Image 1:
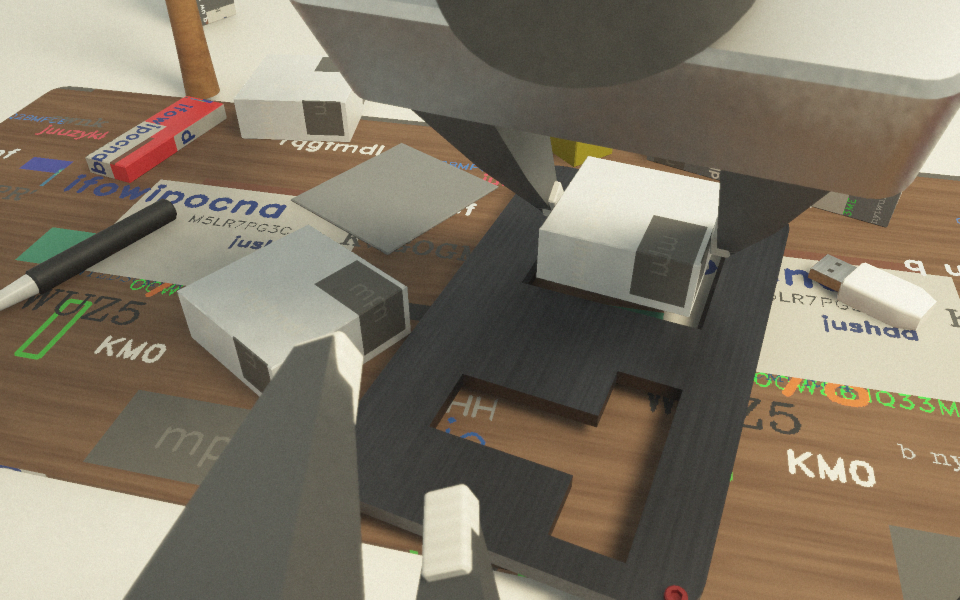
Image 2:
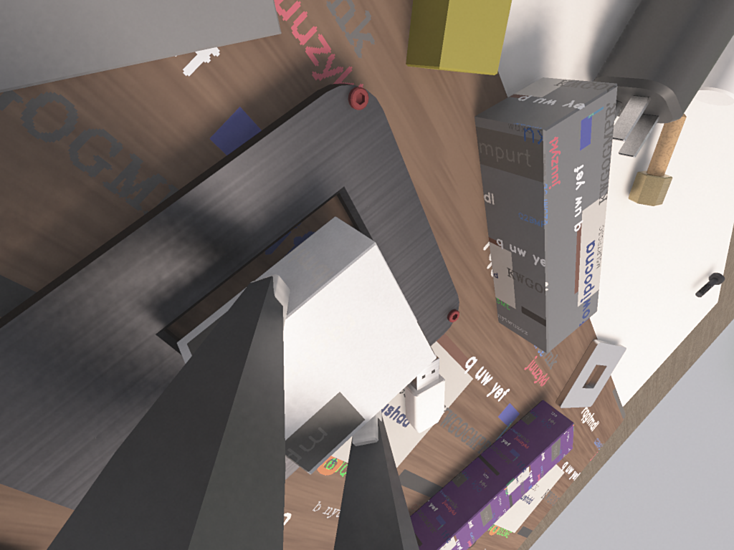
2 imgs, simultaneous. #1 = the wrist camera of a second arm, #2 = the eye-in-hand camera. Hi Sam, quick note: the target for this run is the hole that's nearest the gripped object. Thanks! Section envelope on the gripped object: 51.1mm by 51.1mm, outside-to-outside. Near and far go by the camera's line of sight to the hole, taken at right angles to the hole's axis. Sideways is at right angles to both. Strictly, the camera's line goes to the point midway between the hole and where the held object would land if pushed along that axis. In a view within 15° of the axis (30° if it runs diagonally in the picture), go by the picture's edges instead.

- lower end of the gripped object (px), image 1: [631, 254]
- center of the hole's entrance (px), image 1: [632, 254]
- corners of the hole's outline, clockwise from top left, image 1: [580, 197], [729, 230], [697, 325], [527, 281]
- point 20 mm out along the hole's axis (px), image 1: [639, 206]
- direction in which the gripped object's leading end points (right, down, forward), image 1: [0.01, 0.77, 0.64]
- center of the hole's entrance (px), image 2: [310, 325]
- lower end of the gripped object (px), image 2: [306, 332]
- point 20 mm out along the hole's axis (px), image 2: [343, 362]
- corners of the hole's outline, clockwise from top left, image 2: [165, 333], [342, 194], [410, 319], [285, 431]
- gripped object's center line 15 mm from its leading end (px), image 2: [330, 360]
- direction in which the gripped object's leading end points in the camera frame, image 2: [-0.54, -0.42, 0.73]
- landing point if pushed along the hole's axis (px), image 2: [304, 329]
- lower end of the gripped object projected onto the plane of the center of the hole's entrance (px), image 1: [630, 258]

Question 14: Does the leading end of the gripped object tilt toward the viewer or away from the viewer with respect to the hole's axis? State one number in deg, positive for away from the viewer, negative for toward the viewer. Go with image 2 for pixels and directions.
0

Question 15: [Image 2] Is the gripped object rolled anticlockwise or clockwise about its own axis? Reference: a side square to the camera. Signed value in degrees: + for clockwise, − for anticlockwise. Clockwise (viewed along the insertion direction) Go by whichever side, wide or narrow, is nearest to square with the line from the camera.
0
